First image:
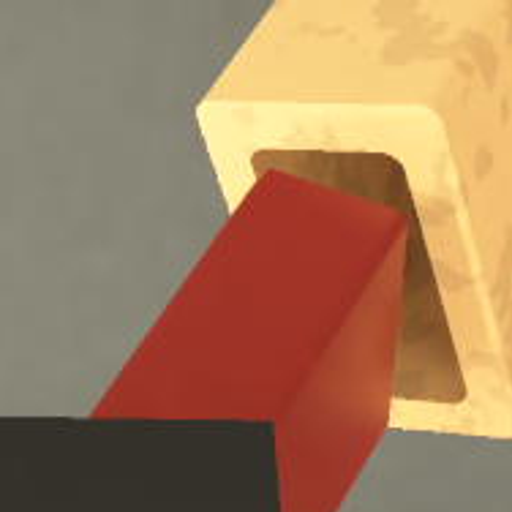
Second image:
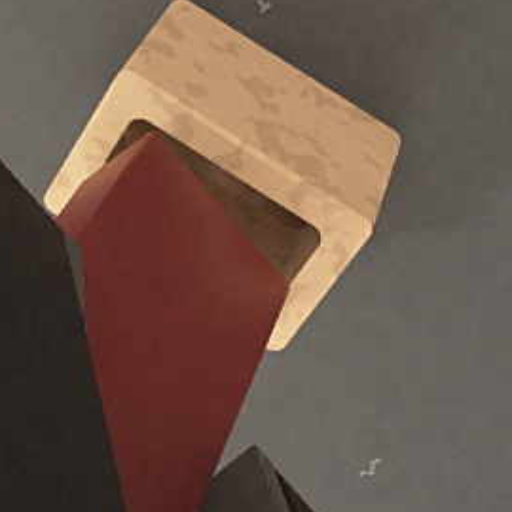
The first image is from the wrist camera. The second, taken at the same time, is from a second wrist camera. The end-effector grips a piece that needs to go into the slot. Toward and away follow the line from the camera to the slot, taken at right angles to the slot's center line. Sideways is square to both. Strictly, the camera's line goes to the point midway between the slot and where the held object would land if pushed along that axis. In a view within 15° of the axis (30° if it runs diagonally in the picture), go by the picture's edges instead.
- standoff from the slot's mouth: 2.1 mm
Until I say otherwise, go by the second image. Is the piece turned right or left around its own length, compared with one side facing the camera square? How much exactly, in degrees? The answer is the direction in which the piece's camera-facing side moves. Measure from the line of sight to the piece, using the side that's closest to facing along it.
right, 23°
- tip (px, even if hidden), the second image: (185, 234)
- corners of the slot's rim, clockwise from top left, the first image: (245, 147), (400, 152), (471, 405), (327, 392)
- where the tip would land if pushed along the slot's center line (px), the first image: (345, 274)
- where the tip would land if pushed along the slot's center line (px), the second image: (192, 222)
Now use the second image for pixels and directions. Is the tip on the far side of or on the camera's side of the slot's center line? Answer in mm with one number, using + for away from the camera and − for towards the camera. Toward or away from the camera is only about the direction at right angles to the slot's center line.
0.9
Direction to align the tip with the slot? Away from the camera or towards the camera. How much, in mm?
towards, 0.9 mm
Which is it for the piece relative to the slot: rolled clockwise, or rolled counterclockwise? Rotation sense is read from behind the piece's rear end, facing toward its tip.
clockwise
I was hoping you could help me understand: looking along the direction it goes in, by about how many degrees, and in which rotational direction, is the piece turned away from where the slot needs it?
19° clockwise
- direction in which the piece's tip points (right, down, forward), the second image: [0.33, -0.45, 0.83]
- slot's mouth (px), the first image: (361, 280)
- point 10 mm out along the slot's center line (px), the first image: (287, 398)
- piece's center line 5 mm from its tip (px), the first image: (293, 356)
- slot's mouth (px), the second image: (201, 216)
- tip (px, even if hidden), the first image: (330, 298)
